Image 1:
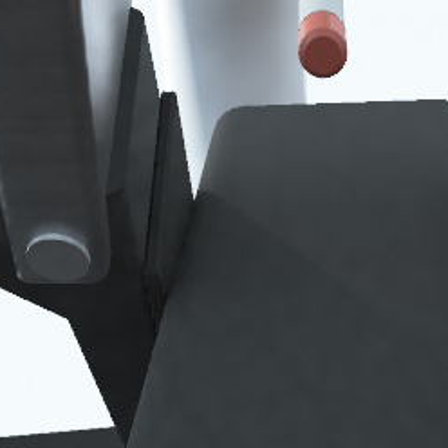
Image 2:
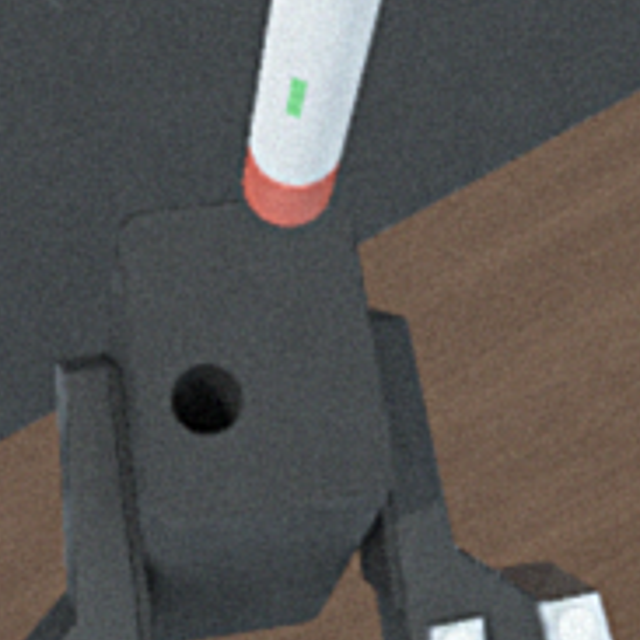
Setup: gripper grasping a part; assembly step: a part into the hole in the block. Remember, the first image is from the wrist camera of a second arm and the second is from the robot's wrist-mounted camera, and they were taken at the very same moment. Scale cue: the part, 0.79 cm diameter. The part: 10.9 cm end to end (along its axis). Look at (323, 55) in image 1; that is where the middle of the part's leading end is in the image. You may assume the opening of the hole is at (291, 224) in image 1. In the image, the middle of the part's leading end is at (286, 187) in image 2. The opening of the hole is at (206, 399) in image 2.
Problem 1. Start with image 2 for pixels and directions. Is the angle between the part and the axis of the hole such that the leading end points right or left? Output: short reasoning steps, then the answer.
Leading end at (286, 187)
30 mm back along its center line: (315, 49)
If it were straight, that would be at (327, 45)
The difference has a component of 10.3 px left
At about 12.71 px/mm, that's 10.3 / 12.71 = 0.8 mm
Its rear end leans asin(0.8 / 30) = 2° that way, so its leading end points right
Answer: Right

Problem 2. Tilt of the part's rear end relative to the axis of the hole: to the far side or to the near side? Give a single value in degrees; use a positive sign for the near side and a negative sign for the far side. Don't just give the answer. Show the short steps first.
Leading end at (286, 187)
30 mm back along its center line: (315, 49)
If it were straight, that would be at (327, 45)
The difference has a component of 7.0 px to the near side
At about 11.45 px/mm, that's 7.0 / 11.45 = 0.6 mm
Its rear end leans asin(0.6 / 30) = 1° that way, so its leading end points to the far side
Answer: +1
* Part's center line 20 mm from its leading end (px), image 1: (321, 19)
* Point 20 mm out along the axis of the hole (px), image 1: (298, 160)
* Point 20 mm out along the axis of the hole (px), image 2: (221, 344)
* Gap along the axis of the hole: 64.5 mm
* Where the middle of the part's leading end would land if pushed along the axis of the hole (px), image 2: (226, 397)
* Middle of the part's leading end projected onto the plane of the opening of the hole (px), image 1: (311, 222)
